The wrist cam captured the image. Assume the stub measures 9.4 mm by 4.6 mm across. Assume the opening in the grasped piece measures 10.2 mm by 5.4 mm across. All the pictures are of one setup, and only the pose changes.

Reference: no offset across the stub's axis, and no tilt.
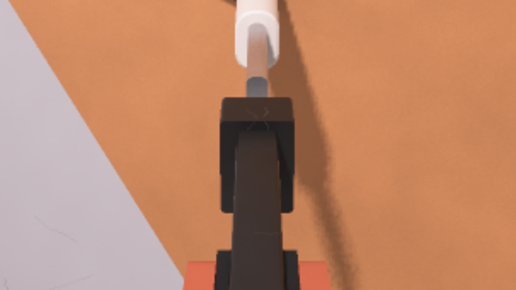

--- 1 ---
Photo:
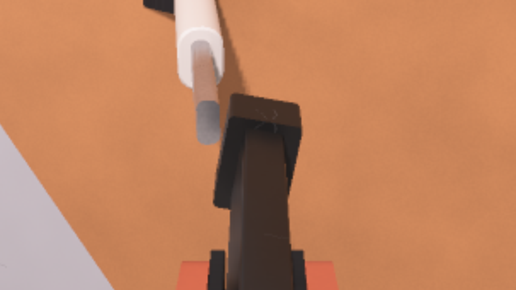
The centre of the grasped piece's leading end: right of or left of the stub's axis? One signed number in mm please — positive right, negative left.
9
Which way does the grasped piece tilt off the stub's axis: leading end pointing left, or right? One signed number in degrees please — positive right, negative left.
5
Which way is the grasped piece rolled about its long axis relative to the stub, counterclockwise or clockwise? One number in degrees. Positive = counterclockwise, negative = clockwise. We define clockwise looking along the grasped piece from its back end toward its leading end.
-10
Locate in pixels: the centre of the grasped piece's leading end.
(257, 141)

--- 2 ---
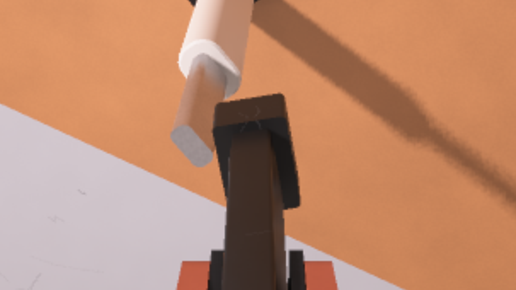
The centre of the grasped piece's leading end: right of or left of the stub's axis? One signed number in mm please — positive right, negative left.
12
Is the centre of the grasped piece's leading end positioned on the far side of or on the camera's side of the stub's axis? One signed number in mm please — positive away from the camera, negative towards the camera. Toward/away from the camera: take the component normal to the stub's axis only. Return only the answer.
-4
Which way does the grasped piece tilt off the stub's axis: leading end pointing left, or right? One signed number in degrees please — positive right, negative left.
-2
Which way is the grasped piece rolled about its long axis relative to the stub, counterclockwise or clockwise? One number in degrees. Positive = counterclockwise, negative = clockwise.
-28
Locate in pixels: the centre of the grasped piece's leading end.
(257, 141)

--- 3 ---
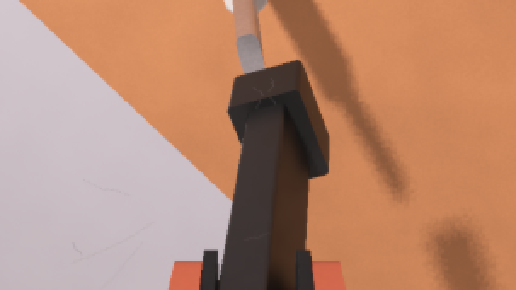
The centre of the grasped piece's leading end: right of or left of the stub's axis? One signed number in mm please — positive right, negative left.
5
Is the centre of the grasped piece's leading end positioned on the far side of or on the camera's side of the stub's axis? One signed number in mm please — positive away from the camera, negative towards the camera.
0
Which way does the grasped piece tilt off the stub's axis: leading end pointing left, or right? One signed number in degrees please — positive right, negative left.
7
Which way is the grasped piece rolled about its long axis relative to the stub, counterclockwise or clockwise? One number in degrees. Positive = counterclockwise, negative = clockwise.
6
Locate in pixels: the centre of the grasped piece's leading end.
(282, 108)

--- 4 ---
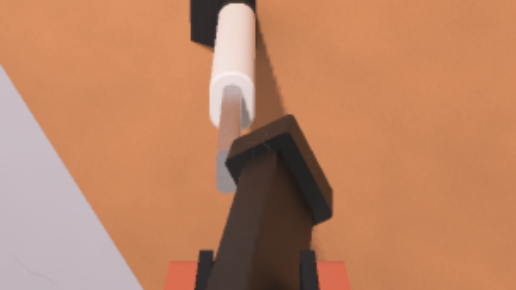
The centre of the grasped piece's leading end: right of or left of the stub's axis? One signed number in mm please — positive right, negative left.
11
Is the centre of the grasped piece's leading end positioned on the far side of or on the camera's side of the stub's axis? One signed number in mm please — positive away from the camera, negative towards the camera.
-7
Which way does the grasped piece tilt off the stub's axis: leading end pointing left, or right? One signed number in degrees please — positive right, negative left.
5
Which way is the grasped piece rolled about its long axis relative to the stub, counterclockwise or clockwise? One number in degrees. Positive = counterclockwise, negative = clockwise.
28
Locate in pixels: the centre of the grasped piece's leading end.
(282, 167)

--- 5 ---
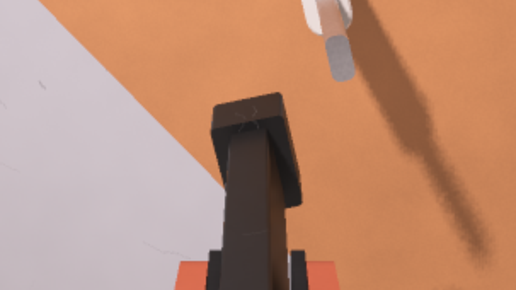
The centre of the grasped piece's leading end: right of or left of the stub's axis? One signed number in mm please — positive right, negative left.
-17
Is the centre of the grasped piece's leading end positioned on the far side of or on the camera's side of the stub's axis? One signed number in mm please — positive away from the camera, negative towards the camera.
11
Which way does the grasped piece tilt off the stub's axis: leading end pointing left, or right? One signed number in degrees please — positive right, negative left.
0
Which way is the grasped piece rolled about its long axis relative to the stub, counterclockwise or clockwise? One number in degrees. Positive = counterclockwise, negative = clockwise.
-1
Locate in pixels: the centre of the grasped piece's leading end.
(257, 141)

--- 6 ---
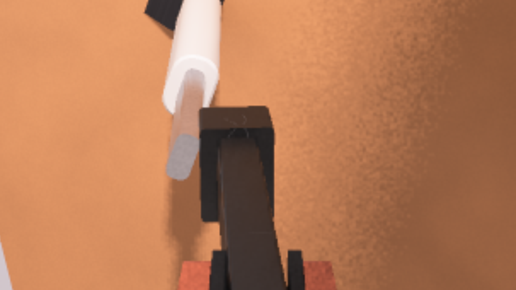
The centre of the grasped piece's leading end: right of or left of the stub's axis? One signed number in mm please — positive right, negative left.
10
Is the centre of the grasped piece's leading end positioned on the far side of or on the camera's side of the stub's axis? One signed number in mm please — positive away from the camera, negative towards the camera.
-2
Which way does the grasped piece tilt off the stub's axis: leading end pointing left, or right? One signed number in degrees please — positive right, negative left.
-3
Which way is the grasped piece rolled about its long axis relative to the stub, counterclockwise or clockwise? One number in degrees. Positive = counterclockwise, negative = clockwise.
20
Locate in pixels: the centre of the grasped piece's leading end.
(234, 151)

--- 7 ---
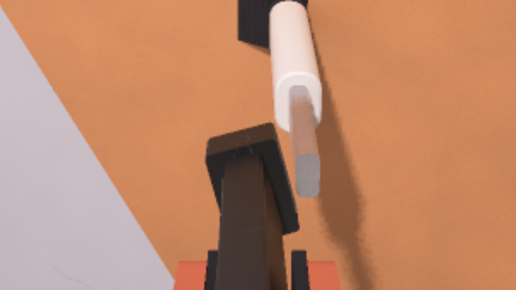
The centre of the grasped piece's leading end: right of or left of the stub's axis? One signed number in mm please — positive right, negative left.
-11
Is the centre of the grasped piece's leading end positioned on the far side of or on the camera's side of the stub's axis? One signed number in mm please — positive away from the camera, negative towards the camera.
-4
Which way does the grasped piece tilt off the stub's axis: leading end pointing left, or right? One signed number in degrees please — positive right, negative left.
-1
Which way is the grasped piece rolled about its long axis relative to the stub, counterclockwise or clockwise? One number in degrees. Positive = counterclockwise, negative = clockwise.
15
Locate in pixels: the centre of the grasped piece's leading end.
(252, 173)
